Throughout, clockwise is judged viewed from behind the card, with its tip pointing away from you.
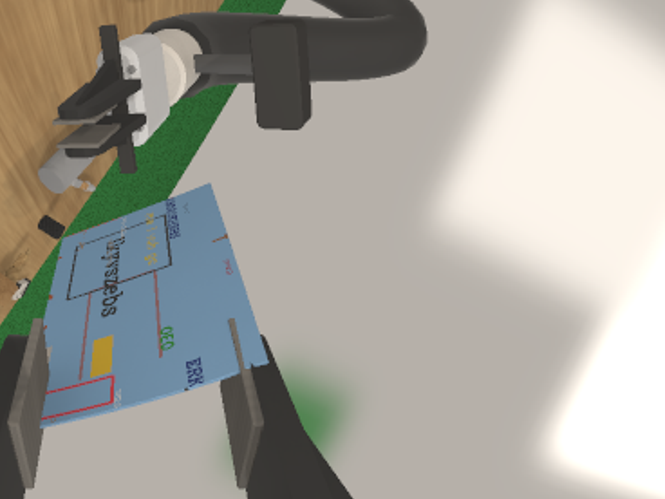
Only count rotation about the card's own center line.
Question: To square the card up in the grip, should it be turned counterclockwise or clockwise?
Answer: Clockwise

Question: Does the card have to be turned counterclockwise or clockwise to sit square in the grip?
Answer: Clockwise
